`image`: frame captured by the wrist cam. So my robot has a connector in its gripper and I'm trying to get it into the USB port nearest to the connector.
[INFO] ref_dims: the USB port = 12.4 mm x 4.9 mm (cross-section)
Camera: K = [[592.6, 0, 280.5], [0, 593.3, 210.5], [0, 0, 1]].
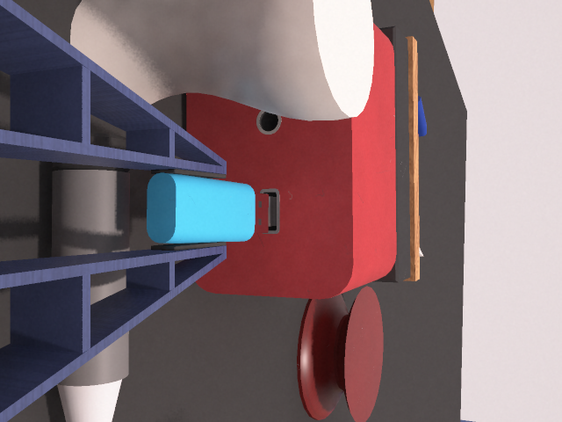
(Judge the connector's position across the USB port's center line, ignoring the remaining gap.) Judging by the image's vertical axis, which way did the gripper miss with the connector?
Down
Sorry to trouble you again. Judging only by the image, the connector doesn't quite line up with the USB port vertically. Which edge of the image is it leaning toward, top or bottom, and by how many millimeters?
Bottom, 1 mm
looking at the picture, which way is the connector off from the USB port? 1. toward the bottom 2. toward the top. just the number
1
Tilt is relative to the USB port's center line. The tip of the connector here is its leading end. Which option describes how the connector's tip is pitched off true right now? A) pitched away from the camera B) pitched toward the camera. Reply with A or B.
B
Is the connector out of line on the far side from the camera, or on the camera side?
On the camera side, 1 mm.
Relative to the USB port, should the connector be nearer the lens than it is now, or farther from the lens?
Farther
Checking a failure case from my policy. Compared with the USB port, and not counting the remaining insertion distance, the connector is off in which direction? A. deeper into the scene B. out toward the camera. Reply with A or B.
B
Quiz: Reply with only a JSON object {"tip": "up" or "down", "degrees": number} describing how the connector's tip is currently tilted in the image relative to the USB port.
{"tip": "down", "degrees": 1.7}
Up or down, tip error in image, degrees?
Down 1.7°
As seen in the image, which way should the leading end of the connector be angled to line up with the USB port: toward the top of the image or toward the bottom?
top
